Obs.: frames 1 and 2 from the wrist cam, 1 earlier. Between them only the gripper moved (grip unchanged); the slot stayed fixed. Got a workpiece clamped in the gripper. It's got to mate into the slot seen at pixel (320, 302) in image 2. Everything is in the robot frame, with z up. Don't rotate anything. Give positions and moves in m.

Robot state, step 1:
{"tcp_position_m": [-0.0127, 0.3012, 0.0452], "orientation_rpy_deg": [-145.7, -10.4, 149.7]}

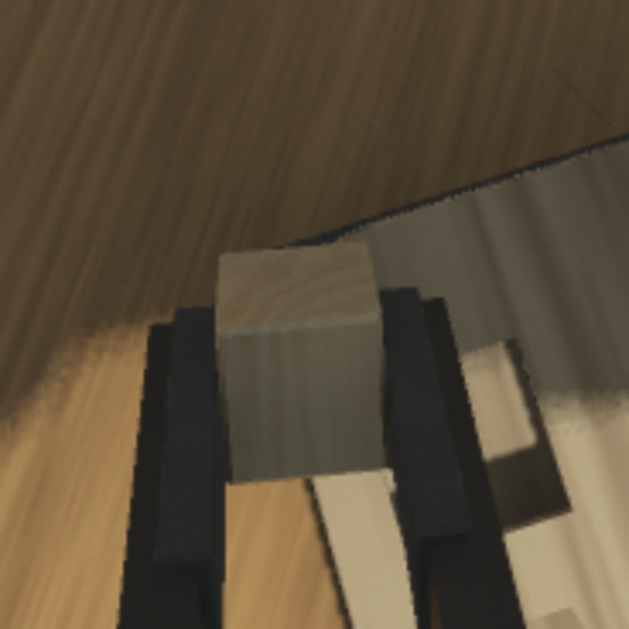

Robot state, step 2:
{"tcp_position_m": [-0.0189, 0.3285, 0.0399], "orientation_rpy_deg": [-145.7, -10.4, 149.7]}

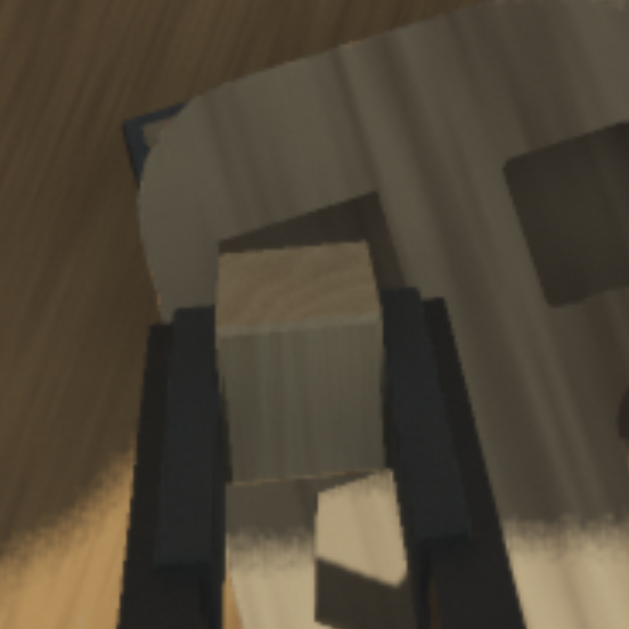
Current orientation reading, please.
[-145.7, -10.4, 149.7]

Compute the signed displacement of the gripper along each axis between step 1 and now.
[-0.0062, 0.0273, -0.0053]

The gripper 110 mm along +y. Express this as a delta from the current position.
[0.0000, 0.1100, 0.0000]
